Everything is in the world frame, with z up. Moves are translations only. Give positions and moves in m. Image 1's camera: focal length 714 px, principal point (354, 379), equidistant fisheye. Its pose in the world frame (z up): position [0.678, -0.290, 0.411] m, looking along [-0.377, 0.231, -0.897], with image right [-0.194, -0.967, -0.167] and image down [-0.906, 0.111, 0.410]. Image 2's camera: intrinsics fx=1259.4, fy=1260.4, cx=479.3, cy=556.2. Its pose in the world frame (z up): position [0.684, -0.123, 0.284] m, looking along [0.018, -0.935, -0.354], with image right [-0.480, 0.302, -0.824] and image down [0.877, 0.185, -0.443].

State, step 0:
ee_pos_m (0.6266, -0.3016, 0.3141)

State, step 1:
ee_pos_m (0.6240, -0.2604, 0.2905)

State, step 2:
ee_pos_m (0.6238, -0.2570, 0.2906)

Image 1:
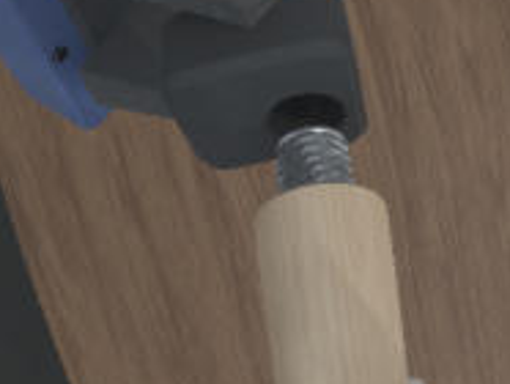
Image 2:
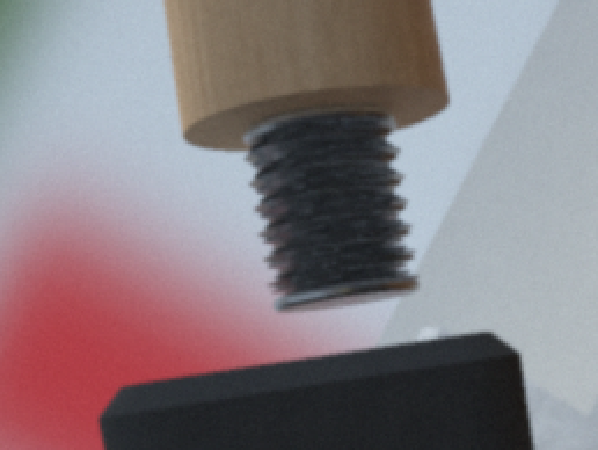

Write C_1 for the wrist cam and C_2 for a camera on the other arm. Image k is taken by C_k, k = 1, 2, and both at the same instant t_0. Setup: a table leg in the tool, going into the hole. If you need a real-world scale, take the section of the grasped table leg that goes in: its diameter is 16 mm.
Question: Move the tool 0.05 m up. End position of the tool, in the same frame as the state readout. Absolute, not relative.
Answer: (0.6238, -0.2570, 0.3406)
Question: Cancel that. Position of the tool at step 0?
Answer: (0.6266, -0.3016, 0.3141)
